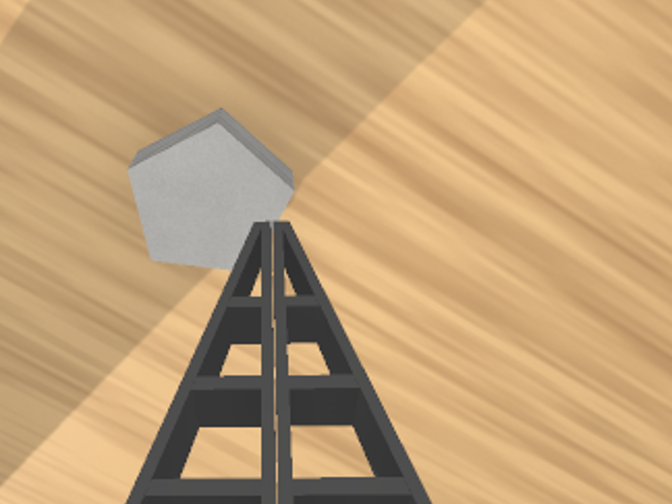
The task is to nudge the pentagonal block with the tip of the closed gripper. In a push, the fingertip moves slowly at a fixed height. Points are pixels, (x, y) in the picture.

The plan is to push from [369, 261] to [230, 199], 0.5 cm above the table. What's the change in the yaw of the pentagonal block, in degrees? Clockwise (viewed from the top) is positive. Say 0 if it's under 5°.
0
